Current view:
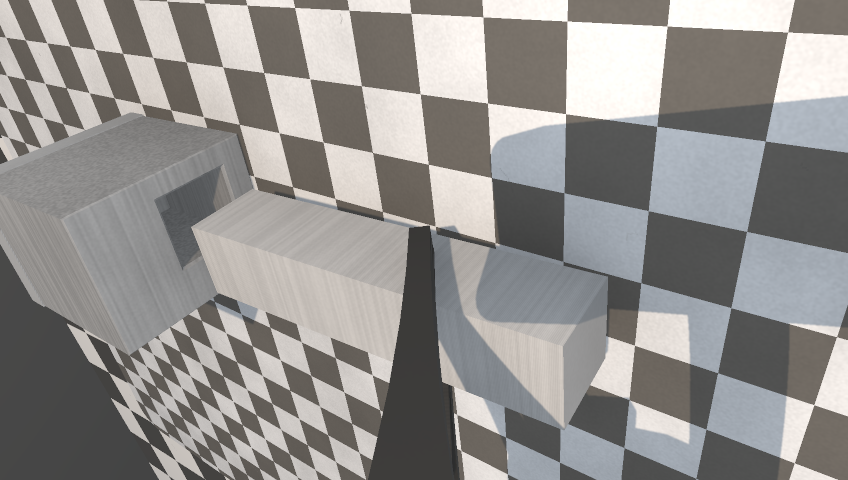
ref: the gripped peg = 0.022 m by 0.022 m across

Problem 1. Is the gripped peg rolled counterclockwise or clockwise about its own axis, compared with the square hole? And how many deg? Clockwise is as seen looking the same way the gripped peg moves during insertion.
counterclockwise, 1°

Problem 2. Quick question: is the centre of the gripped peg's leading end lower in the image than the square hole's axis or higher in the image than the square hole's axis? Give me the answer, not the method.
lower

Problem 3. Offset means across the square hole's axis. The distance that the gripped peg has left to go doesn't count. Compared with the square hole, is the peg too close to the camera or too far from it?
Too far

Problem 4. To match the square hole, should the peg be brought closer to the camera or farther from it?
Closer

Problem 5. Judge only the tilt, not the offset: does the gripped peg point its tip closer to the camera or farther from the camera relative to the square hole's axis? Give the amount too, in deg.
closer, 1°

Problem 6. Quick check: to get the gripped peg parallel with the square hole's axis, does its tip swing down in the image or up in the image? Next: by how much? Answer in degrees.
up, 1°

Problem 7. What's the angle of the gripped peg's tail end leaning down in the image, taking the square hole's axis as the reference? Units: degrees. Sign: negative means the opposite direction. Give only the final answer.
-1
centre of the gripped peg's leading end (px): (235, 240)
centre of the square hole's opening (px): (203, 217)
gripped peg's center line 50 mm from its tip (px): (370, 283)
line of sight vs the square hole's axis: 37°
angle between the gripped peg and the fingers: 56°
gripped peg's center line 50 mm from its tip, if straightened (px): (367, 285)
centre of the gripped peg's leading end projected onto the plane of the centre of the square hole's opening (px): (203, 229)
